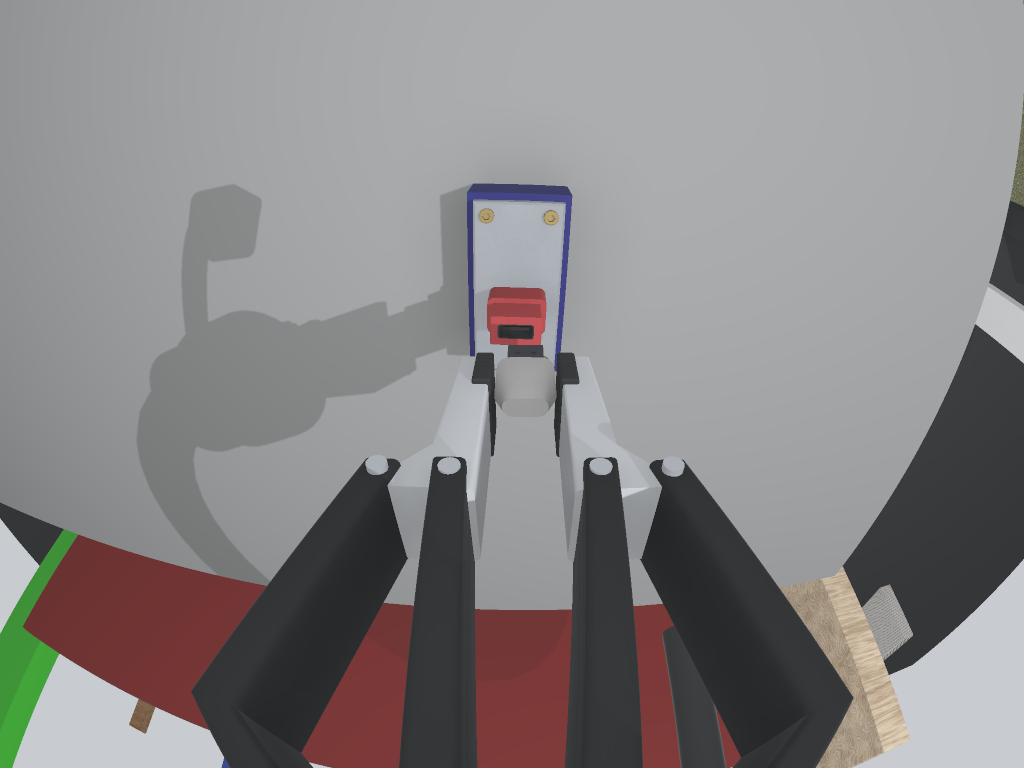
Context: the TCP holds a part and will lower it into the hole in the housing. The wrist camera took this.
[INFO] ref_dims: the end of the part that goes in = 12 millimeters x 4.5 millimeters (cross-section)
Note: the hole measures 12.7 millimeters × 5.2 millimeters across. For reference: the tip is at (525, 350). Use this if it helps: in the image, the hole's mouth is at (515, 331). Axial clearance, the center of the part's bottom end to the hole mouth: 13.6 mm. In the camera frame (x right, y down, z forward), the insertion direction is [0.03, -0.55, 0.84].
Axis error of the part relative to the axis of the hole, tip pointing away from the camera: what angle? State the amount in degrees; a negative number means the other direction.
0.0
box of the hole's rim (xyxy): [498, 325, 533, 338]
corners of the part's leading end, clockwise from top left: (508, 344), (543, 344), (542, 355), (508, 355)
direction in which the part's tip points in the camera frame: [0.03, -0.55, 0.84]
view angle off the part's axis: 29.5°
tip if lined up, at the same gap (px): (515, 349)
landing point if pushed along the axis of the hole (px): (525, 332)
